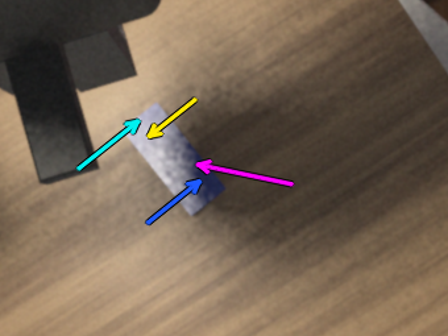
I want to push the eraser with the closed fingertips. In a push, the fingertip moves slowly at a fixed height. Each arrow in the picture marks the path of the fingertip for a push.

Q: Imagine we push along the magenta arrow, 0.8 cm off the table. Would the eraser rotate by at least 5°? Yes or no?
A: Yes
